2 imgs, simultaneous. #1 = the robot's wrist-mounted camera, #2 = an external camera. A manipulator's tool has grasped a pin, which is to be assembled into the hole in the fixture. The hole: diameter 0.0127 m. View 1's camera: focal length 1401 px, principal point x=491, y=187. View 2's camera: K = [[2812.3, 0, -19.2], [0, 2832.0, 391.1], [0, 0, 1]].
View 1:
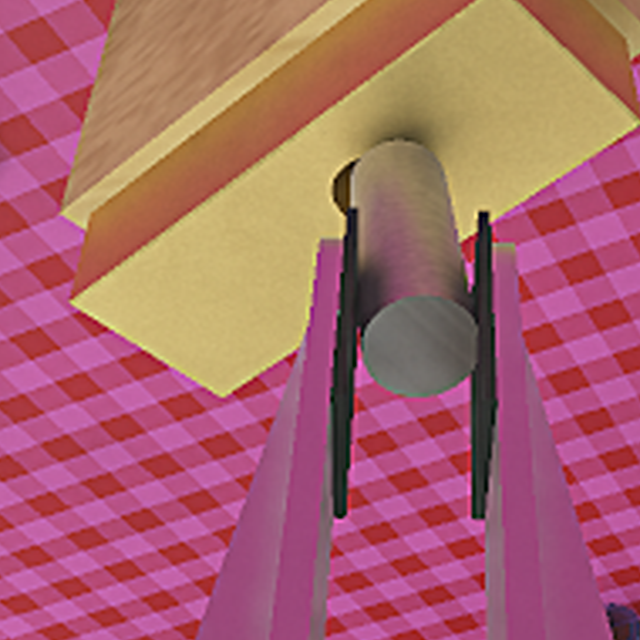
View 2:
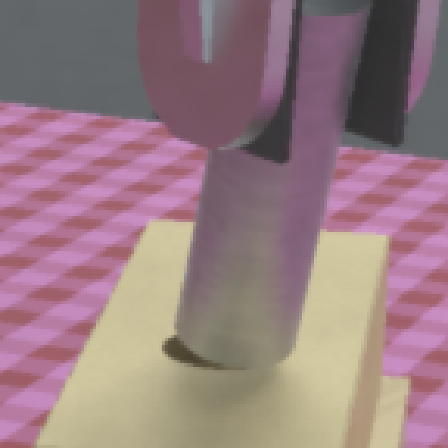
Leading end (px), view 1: x=398, y=184
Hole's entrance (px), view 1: x=381, y=191
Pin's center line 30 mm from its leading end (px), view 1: x=415, y=305
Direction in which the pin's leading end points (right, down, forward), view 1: [-0.12, -0.43, 0.90]
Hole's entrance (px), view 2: x=224, y=349
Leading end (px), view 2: x=234, y=333
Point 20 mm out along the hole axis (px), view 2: x=231, y=156
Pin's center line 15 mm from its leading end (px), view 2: x=261, y=204
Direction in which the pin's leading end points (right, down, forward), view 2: [-0.12, 0.81, 0.57]
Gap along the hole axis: 0.0032 m
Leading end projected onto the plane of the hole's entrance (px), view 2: x=233, y=364
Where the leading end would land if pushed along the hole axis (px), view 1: x=398, y=168
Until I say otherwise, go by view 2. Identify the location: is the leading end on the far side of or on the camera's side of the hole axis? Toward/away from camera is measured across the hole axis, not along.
Camera's side
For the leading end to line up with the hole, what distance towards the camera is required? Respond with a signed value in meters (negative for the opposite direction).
-0.0045
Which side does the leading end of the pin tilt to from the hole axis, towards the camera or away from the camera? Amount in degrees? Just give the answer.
Away, 15°
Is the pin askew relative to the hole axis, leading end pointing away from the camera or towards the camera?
Away
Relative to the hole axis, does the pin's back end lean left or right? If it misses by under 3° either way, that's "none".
Right
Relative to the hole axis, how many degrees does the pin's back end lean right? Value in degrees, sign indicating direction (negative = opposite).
+8
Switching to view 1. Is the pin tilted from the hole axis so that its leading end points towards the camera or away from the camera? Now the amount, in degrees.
Away, 17°
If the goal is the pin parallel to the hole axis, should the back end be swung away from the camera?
Yes
